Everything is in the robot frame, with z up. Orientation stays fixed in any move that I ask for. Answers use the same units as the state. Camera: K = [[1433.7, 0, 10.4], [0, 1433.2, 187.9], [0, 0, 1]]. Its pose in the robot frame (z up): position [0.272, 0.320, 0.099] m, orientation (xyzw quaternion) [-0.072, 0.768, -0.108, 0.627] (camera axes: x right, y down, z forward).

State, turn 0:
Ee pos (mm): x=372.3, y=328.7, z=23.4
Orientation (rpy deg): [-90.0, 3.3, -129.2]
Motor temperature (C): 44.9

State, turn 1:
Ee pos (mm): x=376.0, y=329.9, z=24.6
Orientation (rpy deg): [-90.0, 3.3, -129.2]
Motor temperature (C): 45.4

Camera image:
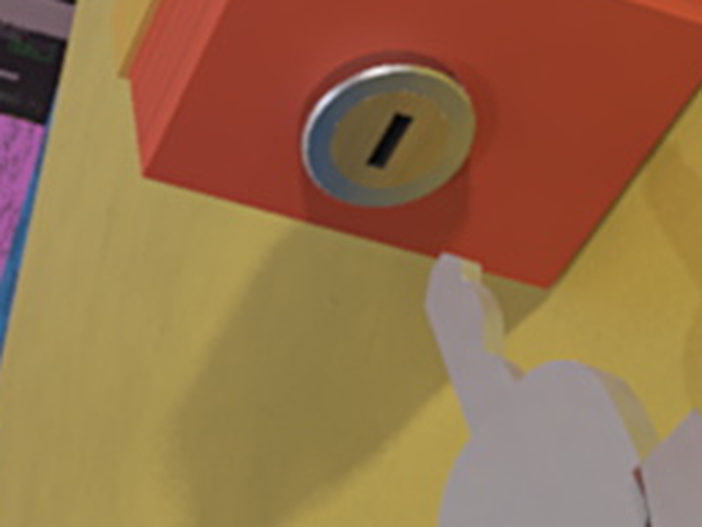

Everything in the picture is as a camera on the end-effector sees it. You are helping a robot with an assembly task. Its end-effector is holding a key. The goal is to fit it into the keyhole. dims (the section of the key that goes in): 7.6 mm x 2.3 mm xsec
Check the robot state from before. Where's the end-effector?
x=376.0, y=329.9, z=24.6

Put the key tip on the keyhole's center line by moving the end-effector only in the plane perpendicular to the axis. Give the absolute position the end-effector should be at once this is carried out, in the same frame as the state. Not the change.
x=376.8, y=330.9, z=24.8
